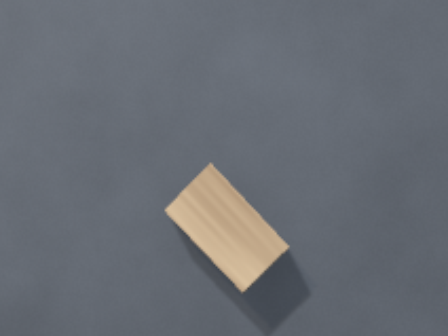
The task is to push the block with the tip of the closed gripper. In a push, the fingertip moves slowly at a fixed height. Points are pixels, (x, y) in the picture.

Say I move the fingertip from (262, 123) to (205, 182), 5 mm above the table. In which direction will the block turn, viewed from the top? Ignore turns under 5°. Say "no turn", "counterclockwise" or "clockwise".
counterclockwise
